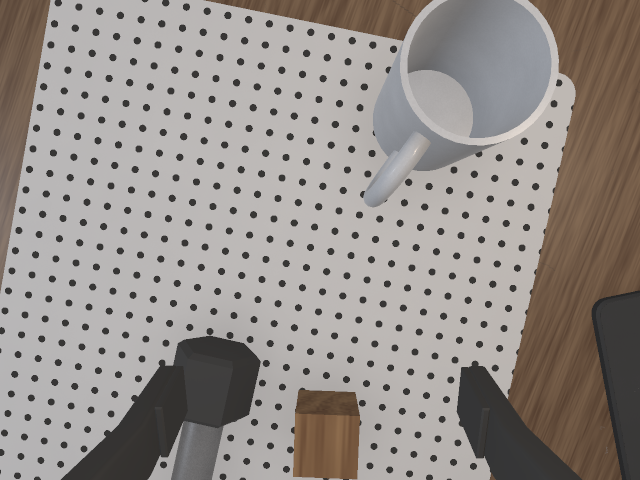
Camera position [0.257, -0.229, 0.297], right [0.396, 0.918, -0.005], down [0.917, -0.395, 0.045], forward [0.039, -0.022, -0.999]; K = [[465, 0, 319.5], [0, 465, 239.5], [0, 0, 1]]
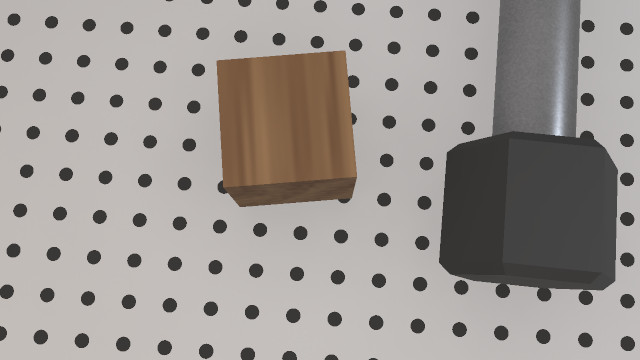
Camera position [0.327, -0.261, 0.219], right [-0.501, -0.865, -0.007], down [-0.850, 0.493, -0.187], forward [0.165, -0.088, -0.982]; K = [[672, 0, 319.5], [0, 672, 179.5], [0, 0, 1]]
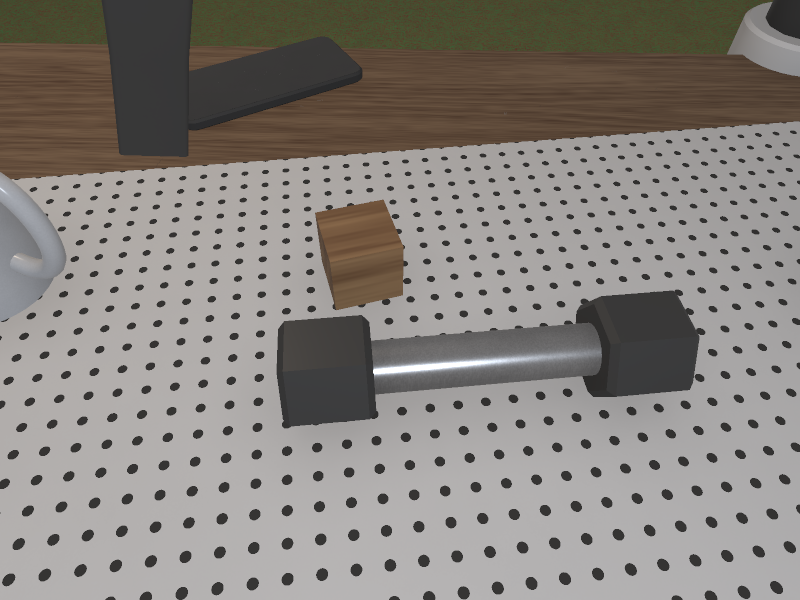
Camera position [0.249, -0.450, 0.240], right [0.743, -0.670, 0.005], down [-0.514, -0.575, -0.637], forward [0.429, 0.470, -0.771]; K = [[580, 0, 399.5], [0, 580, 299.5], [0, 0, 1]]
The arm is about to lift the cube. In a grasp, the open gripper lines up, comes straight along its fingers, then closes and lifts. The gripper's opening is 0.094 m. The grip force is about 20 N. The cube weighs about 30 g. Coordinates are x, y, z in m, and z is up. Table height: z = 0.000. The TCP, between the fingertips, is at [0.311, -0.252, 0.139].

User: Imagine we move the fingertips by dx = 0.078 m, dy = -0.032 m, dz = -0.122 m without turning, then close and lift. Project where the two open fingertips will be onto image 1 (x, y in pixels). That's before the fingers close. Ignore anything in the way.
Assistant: [248, 450] and [401, 450]

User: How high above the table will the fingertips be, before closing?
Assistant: 0.017 m

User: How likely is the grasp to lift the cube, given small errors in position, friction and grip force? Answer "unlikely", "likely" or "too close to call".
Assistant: likely

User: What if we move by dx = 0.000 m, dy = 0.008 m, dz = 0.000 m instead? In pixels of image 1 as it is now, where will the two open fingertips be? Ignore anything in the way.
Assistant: [206, 379] and [479, 380]

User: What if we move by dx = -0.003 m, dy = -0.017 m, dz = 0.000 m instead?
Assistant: [136, 400] and [408, 401]

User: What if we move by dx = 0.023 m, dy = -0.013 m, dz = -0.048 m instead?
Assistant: [212, 407] and [421, 407]
